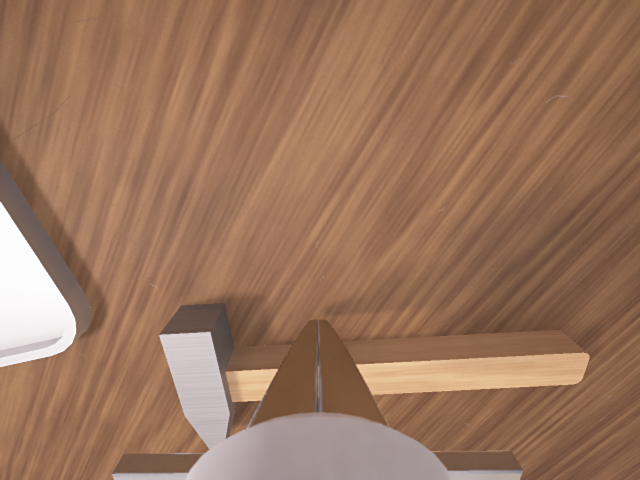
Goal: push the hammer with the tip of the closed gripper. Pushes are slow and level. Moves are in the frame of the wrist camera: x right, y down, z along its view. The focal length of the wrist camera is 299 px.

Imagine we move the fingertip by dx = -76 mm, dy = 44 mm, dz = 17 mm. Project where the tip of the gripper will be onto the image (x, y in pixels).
[183, 393]

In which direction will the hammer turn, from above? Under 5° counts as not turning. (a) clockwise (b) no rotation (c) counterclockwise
b
